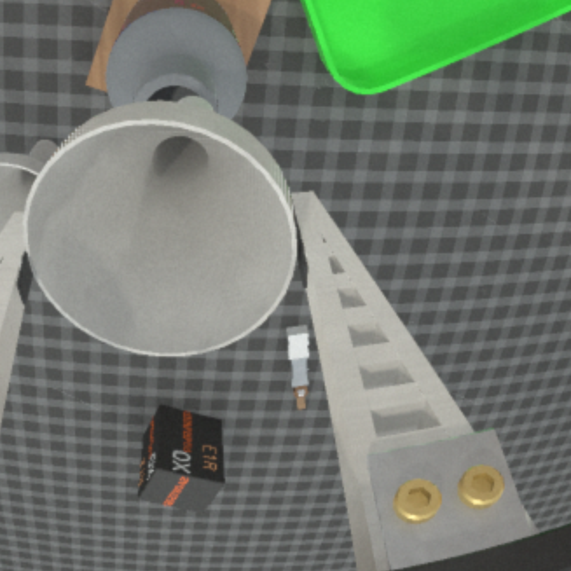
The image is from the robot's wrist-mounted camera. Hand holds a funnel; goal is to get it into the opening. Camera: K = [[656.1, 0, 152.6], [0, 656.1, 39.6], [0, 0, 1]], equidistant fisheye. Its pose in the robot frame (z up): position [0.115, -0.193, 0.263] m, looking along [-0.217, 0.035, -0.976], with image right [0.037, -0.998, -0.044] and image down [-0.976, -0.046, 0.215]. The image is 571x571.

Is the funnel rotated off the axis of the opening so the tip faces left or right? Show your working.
Tip at (193, 116)
50 mm back along its center line: (171, 196)
If it were straight, that would be at (196, 197)
The difference has a component of 25.0 px left
At about 4.94 px/mm, that's 25.0 / 4.94 = 5.1 mm
Its back end leans asin(5.1 / 50) = 6° that way, so its tip points right
=> Right

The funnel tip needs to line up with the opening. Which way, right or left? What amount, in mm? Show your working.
Tip at (193, 116), opening at (174, 116)
Gap along the axis ≈ 2.5 mm
Pushed straight in, it lands at (193, 113)
Its miss has a component of 18.3 px right
Scale that way ≈ 3.6 px/mm
Offset = 18.3 / 3.6 = 5.1 mm
=> Left, 5.1 mm

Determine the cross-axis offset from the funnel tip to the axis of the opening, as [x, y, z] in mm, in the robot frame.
[-1.1, 5.0, 0.0]

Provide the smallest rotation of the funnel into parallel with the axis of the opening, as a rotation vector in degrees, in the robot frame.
[6, 0, 0]

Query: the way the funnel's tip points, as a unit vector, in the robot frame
[0.00, -0.10, -0.99]

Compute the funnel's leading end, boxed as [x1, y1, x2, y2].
[171, 96, 214, 137]

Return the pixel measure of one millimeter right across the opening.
3.6

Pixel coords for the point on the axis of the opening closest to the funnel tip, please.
(174, 119)
